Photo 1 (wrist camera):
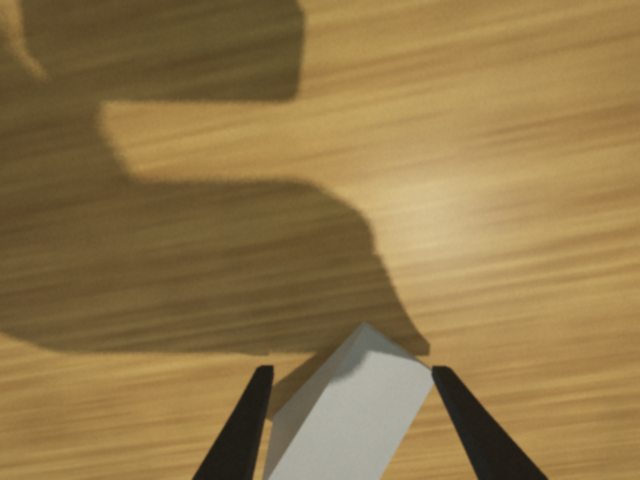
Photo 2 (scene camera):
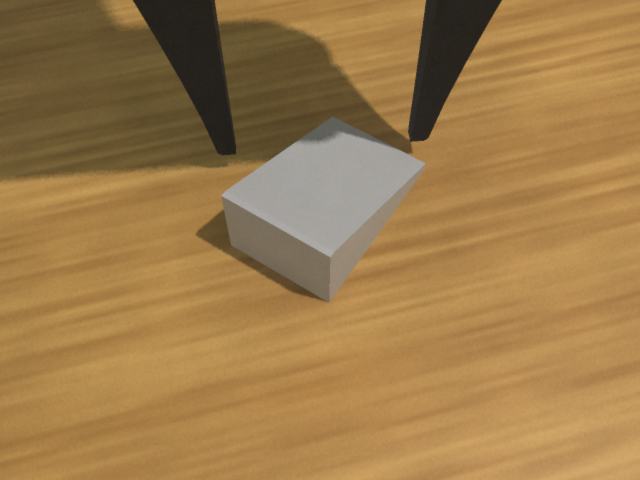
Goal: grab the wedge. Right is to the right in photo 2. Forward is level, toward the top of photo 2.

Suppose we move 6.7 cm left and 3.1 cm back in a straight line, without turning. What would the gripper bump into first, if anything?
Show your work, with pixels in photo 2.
Path of the gripper's tip: (322, 142) to (104, 222)
Height above the table: 0.8 cm to 0.8 cm
After 1.6 cm, a finger hits the wedge at (365, 158).
Answer: The wedge
